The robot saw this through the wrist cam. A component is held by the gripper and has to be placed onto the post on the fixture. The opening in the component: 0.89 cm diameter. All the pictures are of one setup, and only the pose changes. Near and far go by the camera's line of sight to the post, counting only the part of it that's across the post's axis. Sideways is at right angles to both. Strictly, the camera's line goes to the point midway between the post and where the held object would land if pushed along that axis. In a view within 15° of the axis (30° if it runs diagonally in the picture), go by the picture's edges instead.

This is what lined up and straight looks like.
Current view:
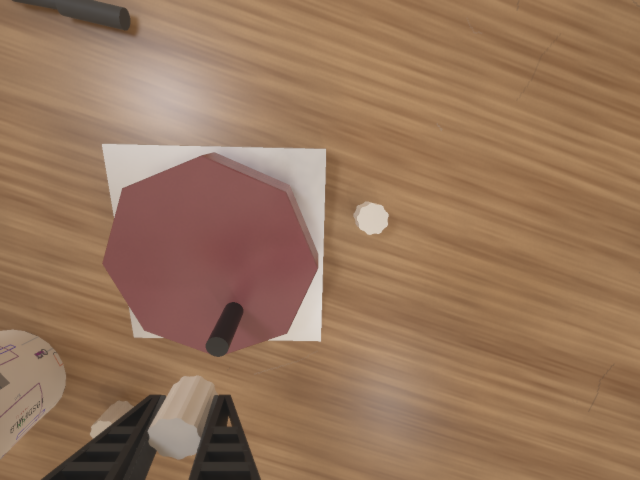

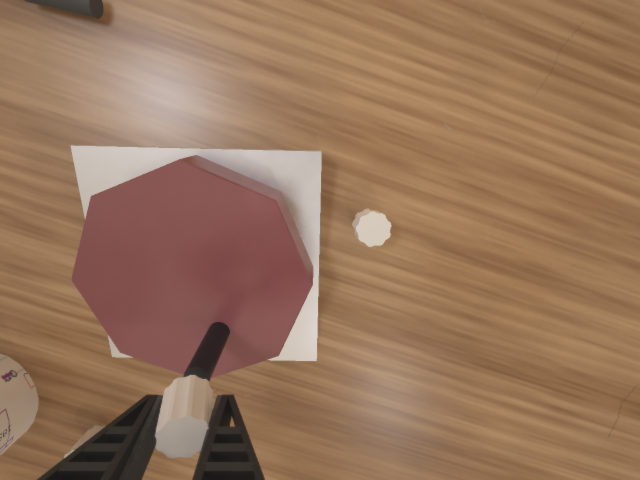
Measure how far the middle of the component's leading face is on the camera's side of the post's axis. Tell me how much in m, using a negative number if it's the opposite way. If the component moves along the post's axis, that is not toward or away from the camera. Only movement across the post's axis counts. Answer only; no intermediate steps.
+0.0001
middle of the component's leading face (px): (188, 393)
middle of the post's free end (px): (196, 377)
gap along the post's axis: 0.0073 m

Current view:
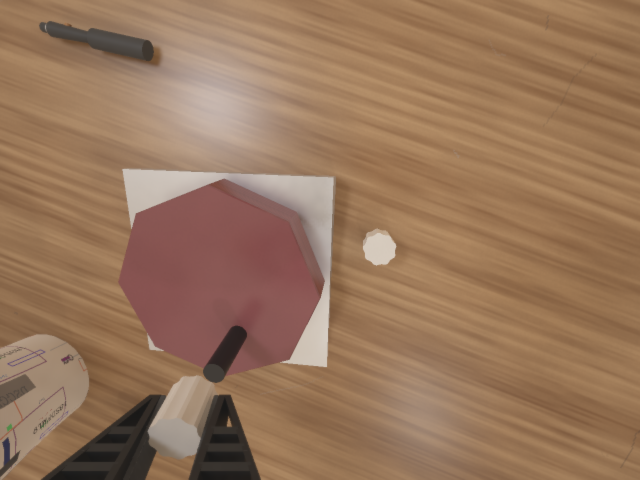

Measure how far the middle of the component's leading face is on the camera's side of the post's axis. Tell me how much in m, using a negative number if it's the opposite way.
+0.0118
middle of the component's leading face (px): (195, 393)
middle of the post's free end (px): (213, 373)
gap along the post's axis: 0.0224 m

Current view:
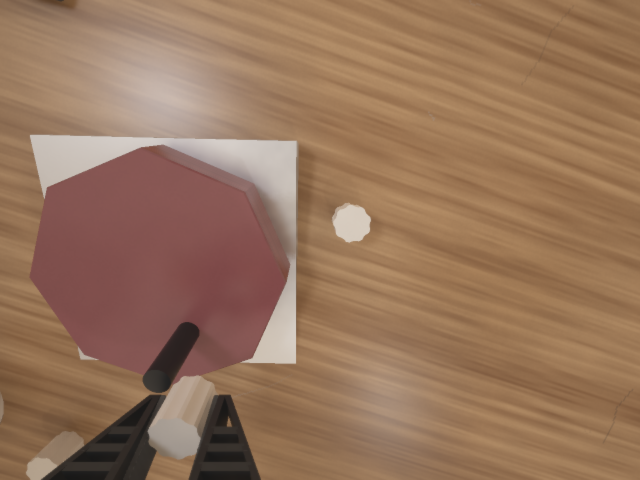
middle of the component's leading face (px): (195, 393)
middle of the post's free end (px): (156, 381)
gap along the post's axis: 0.0002 m

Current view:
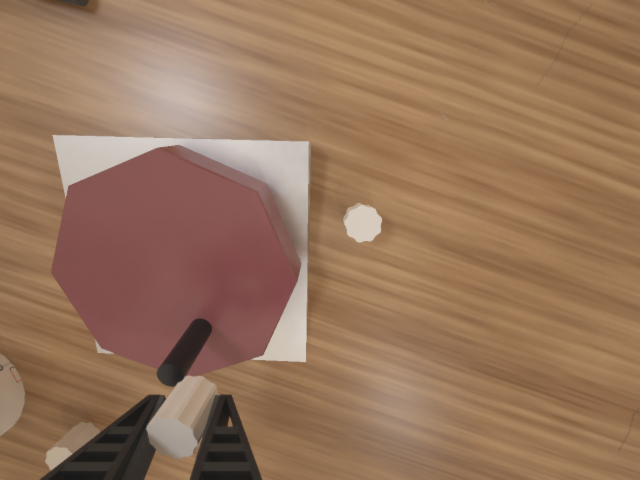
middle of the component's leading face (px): (198, 393)
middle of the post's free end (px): (170, 375)
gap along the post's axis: 0.0028 m

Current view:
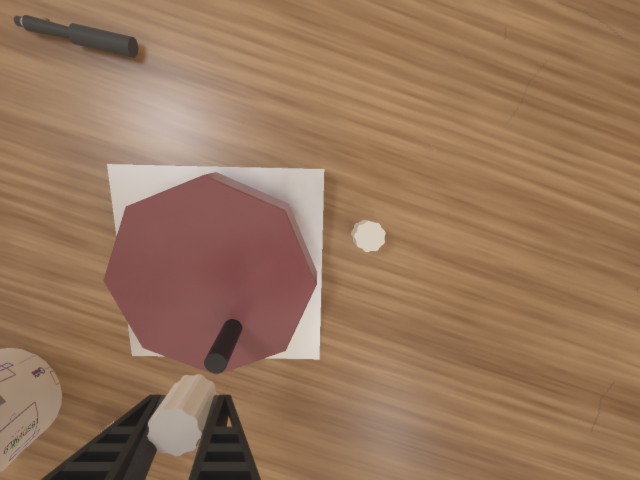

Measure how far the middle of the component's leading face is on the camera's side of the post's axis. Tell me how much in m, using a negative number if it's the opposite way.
+0.0041
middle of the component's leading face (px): (195, 394)
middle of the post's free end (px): (215, 363)
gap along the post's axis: 0.0222 m

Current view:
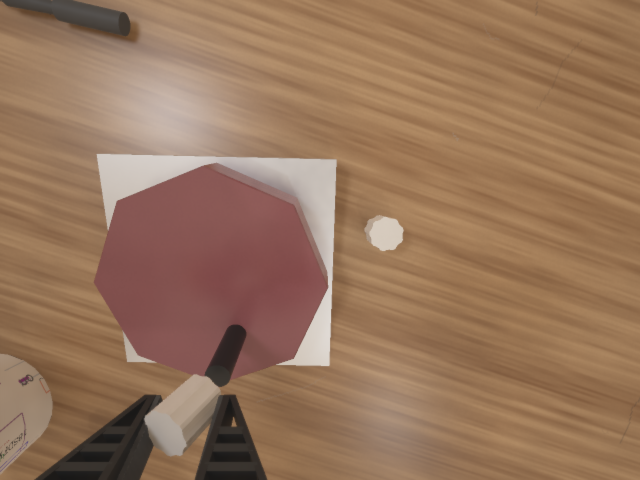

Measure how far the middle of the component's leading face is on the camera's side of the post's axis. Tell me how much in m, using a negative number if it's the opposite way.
+0.0004
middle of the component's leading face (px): (205, 394)
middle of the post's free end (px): (217, 376)
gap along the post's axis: 0.0097 m

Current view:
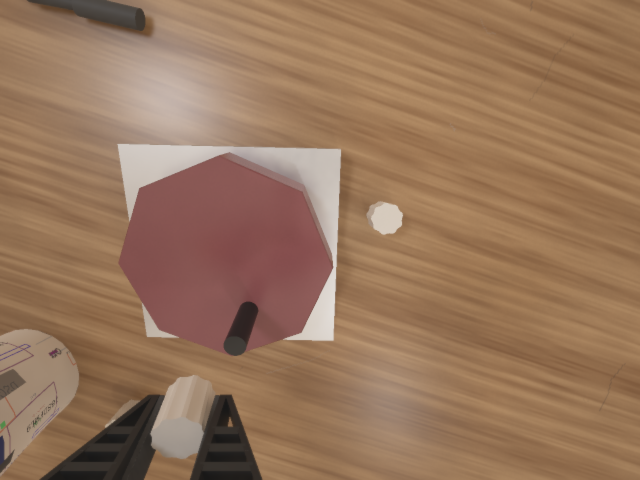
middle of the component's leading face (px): (191, 393)
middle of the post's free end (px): (234, 346)
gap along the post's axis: 0.0243 m
